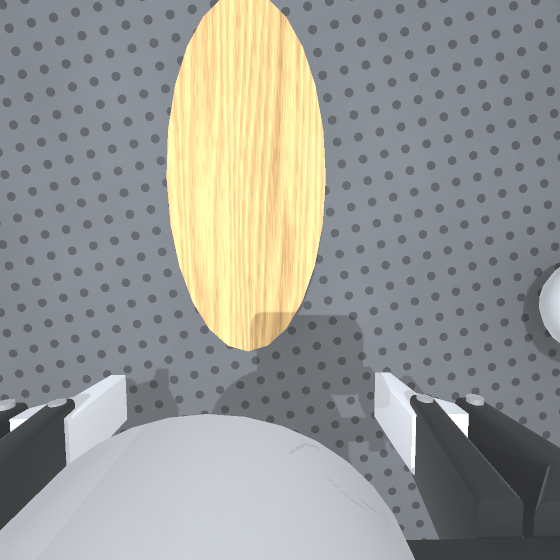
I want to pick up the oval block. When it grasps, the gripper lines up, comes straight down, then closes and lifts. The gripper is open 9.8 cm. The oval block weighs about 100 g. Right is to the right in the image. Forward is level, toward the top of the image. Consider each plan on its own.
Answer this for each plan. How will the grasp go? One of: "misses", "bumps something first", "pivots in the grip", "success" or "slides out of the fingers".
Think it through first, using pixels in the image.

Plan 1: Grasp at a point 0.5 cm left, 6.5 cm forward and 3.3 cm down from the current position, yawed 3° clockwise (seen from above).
Open fingertips: (145, 231) and (345, 240)
Their height above the table: 1.2 cm
Way in: clear.
The fingers overlap it by 0.6 cm from their tips.
Width at the pads: 7.1 cm
Once gripped, the pads press on it head-on.
Weight: about 100 g
Center of mass: (248, 183), 2.7 cm horizontally from the middle of where it's gripped
The pads can hold that.
Answer: success

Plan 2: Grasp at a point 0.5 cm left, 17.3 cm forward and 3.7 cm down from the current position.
Open fingertips: (142, 12) and (345, 14)
Their height above the table: 0.8 cm
Way in: clear.
The fingers overlap it by 1.1 cm from their tips.
They meet a corner or a slope.
That's too steep for friction to hold.
Answer: slides out of the fingers

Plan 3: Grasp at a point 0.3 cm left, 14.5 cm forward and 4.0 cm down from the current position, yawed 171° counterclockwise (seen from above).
Open fingertips: (151, 61) and (346, 92)
Their height above the table: 0.5 cm
Way in: clear.
The fingers overlap it by 1.3 cm from their tips.
Width at the pads: 6.1 cm
Once gripped, the pads press on it about 15° from head-on.
Weight: about 100 g
Center of mass: (248, 183), 5.2 cm horizontally from the middle of where it's gripped
The pads can hold that.
Answer: success

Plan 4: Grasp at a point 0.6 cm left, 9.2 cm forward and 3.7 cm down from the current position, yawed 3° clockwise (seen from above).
Open fingertips: (145, 178) and (342, 187)
Their height above the table: 0.8 cm
Way in: clear.
The fingers overlap it by 1.0 cm from their tips.
Width at the pads: 7.3 cm
Once gripped, the pads press on it head-on.
Weight: about 100 g
Center of mass: (248, 183), 0.1 cm horizontally from the middle of where it's gripped
The pads can hold that.
Answer: success

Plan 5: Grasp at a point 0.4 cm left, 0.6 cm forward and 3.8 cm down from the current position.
Open fingertips: (154, 353) and (342, 350)
Their height above the table: 0.7 cm
Way in: clear.
The fingers overlap it by 1.1 cm from their tips.
They meet a corner or a slope.
That's too steep for friction to hold.
Answer: slides out of the fingers

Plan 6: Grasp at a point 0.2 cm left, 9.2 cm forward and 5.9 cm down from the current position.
Open fingertips: (170, 194) and (340, 193)
Their height above the table: -1.4 cm
Way in: a finger hits the table at (160, 172).
Answer: bumps something first
